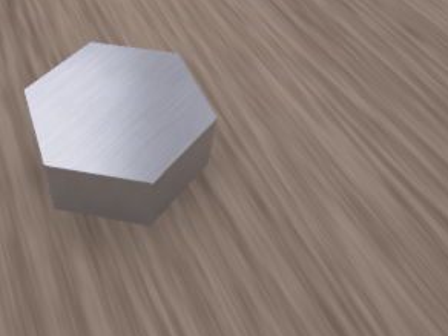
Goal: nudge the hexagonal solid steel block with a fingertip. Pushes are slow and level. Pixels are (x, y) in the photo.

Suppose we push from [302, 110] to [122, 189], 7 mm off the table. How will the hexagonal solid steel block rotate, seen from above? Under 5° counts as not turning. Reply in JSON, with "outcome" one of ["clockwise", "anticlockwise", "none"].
{"outcome": "clockwise"}
